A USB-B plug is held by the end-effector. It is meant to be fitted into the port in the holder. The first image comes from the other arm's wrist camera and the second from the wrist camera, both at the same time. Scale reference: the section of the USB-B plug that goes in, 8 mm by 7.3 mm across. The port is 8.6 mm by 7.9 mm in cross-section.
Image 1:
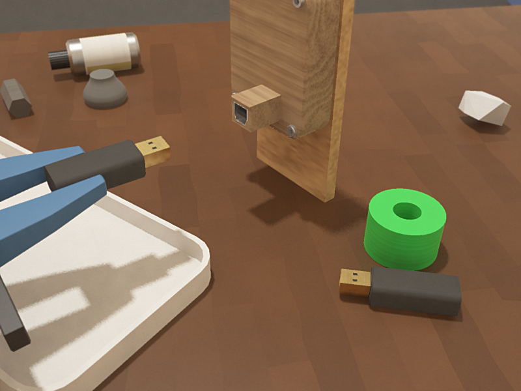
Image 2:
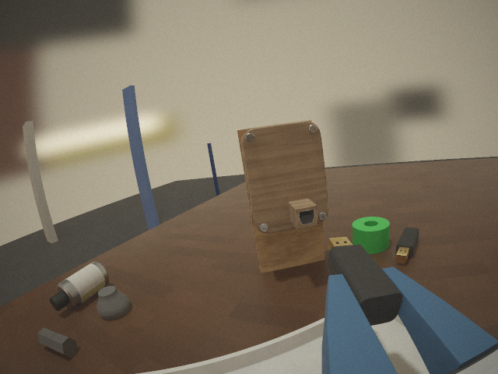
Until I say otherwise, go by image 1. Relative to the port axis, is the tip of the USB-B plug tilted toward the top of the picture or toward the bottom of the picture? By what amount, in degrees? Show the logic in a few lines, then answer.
Tip at (166, 148)
30 mm back along its center line: (93, 172)
If it were straight, that would be at (97, 175)
The difference has a component of 4.9 px toward the top of the picture
At about 2.72 px/mm, that's 4.9 / 2.72 = 1.8 mm
Its back end leans asin(1.8 / 30) = 3° that way, so its tip points toward the bottom of the picture
So: down, 3°
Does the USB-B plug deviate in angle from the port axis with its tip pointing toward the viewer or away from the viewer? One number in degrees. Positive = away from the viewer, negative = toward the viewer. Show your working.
Tip at (166, 148)
30 mm back along its center line: (93, 172)
If it were straight, that would be at (97, 175)
The difference has a component of 2.4 px away from the viewer
At about 0.86 px/mm, that's 2.4 / 0.86 = 2.8 mm
Its back end leans asin(2.8 / 30) = 5° that way, so its tip points toward the viewer
So: -5
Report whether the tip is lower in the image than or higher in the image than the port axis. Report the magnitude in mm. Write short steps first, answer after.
Tip at (166, 148), port at (240, 114)
Gap along the axis ≈ 39.0 mm
Pushed straight in, it lands at (243, 118)
Its miss has a component of 4.8 px toward the bottom of the picture
Scale that way ≈ 2.36 px/mm
Offset = 4.8 / 2.36 = 2.0 mm
So: lower, 2.0 mm
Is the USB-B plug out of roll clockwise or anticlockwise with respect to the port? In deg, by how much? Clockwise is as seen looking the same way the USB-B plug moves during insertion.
clockwise, 7°
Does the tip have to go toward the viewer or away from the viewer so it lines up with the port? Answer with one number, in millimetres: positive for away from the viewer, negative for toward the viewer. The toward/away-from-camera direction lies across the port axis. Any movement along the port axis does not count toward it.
1.1
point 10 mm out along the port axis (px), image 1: (221, 121)
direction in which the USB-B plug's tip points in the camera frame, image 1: [0.84, -0.32, 0.44]
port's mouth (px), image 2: (306, 217)
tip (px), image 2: (336, 244)
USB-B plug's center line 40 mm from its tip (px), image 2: (372, 299)
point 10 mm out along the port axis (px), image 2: (312, 222)
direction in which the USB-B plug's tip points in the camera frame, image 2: [0.04, -0.20, 0.98]
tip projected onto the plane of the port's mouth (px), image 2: (310, 218)
